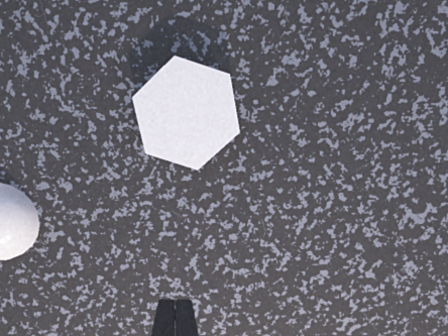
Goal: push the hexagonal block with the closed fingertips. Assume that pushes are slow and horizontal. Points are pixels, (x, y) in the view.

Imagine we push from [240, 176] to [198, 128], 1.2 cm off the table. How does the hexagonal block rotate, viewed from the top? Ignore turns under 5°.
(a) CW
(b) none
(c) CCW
b
